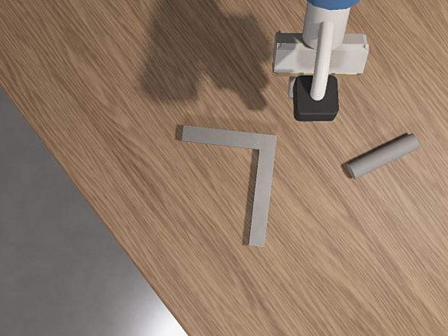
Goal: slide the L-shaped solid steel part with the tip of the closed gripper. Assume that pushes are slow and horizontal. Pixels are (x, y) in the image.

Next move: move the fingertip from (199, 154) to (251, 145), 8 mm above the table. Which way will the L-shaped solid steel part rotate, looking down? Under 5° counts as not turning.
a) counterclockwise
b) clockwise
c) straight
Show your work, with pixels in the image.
In the image, it goes mostly right.
The center of mass is at (245, 168).
The push's line passes above the center of mass.
Pushing right, above the center of mass, turns it clockwise.
Answer: b
